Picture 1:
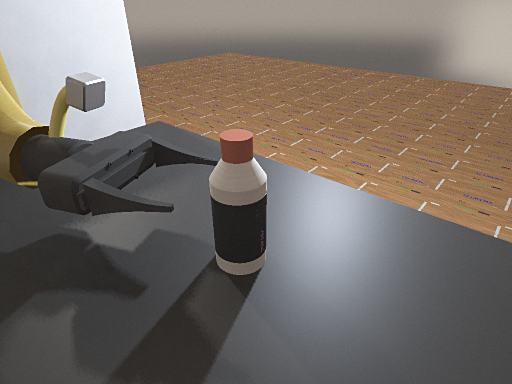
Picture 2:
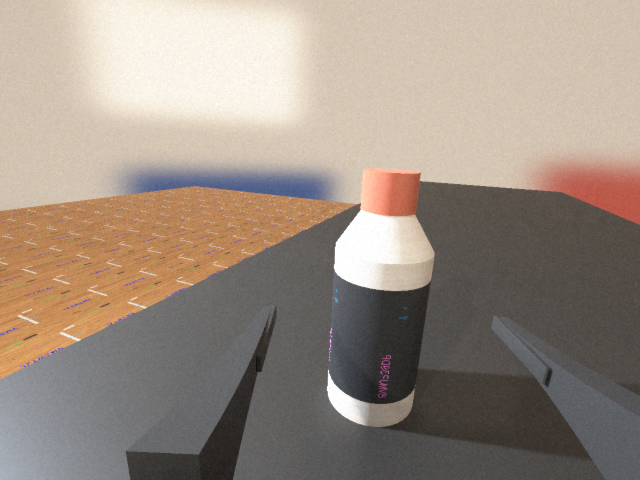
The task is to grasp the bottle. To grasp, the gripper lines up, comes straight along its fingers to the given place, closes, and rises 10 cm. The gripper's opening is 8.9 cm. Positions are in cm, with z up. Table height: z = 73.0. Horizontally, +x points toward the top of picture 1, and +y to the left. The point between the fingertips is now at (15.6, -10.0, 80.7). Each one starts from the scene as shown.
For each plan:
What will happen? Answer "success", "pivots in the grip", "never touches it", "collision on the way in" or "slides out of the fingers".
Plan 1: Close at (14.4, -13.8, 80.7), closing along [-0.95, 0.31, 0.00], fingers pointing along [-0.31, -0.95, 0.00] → success
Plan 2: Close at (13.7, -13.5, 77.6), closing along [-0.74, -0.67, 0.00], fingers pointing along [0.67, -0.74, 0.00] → success
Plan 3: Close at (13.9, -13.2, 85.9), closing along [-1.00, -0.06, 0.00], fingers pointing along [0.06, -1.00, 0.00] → slides out of the fingers
